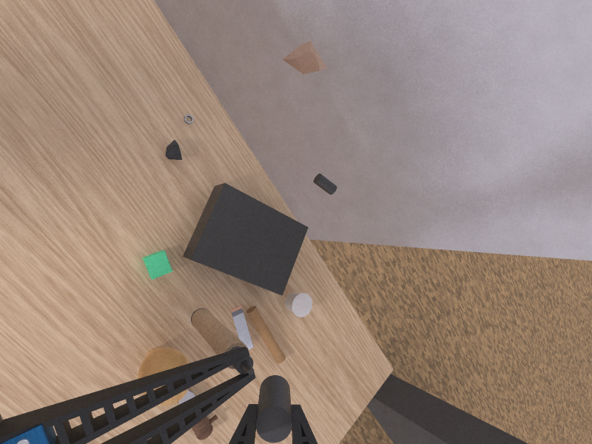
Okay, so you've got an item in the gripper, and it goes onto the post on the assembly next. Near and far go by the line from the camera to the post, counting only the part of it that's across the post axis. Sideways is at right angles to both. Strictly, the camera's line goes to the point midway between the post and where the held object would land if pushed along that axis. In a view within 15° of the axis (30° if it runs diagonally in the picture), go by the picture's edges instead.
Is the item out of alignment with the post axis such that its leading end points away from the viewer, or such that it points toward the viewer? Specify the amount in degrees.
away, 19°
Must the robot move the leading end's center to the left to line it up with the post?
yes
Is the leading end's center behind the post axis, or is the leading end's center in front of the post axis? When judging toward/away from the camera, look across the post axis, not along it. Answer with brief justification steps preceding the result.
Leading end at (274, 390), post at (251, 371)
Gap along the axis ≈ 32.8 mm
Pushed straight on, it lands at (252, 366)
Its miss has a component of 2.9 px toward the viewer
Scale that way ≈ 1.4 px/mm
Offset = 2.9 / 1.4 = 2.1 mm
Answer: in front
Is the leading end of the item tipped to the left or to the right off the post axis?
right
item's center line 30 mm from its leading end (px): (274, 421)
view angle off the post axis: 32°
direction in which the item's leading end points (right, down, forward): [-0.04, 0.00, 1.00]
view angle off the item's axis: 25°
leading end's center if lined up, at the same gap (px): (274, 396)
